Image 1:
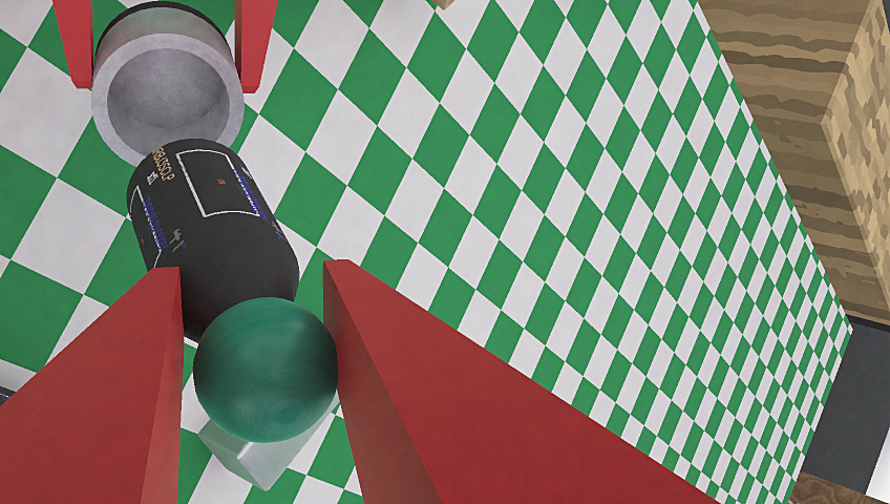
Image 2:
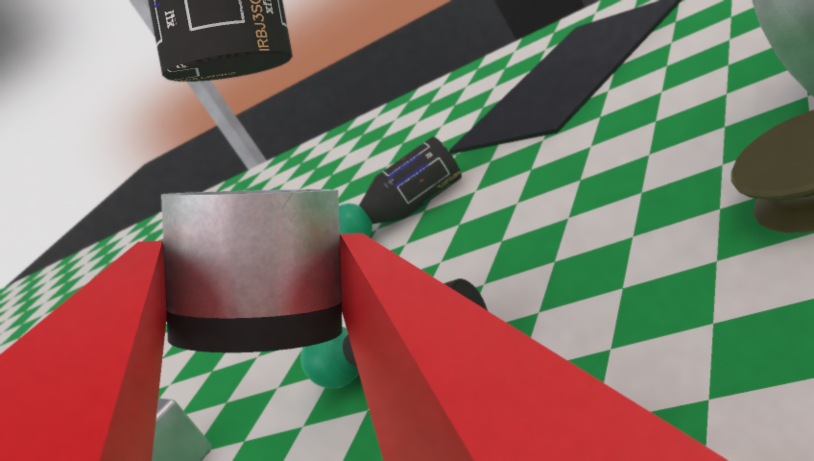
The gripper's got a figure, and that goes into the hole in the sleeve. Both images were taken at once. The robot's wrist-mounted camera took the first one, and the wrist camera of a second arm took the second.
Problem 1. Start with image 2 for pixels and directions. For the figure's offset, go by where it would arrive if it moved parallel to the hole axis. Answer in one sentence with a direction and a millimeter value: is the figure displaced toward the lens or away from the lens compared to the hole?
It is displaced 10 mm away from the lens.

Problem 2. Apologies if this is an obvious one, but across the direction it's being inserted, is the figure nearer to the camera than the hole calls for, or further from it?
further

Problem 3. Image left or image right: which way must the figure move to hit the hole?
Image right

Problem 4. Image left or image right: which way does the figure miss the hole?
Image left

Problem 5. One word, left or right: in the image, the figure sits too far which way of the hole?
left

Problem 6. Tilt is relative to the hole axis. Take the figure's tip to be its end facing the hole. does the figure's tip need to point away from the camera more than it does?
yes

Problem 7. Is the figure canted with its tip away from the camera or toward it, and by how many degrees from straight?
Tip toward the camera, 2.6°

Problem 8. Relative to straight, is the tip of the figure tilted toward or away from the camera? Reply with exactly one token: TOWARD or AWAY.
TOWARD

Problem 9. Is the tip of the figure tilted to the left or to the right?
The tip is tilted to the right.

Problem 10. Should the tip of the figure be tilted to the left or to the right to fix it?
The tip should be tilted to the left.

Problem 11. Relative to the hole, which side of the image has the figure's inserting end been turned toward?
Right
